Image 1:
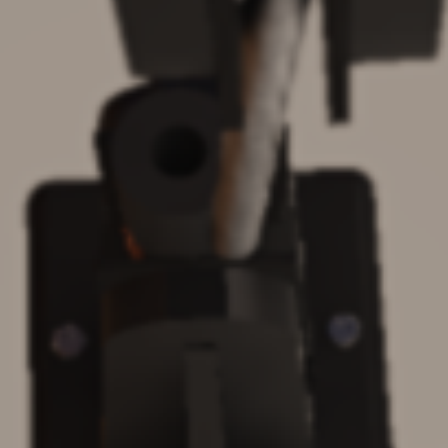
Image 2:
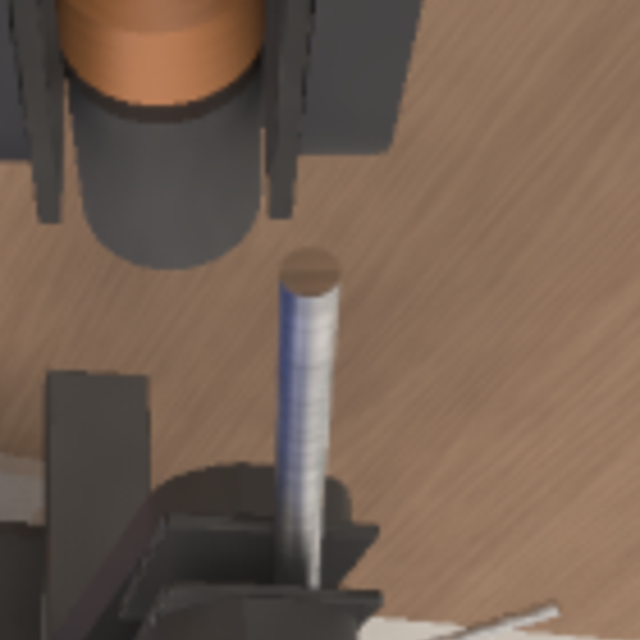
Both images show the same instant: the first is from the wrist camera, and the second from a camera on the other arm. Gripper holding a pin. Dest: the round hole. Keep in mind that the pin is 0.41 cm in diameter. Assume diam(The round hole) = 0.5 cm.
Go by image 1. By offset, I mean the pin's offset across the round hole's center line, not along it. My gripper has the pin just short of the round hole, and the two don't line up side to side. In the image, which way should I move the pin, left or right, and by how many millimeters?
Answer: Left, 4.3 mm
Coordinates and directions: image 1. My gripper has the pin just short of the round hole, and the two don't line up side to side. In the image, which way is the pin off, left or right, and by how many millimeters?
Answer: Right, 4.3 mm
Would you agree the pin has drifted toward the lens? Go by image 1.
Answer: Yes
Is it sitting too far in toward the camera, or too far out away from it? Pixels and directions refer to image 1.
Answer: Too far in toward the camera
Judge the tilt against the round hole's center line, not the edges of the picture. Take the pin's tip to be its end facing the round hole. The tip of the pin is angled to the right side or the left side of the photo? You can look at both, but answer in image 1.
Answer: It is angled to the left side.
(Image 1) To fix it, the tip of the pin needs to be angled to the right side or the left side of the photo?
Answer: It needs to be angled to the right side.
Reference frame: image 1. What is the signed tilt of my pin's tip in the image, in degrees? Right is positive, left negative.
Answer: -3°
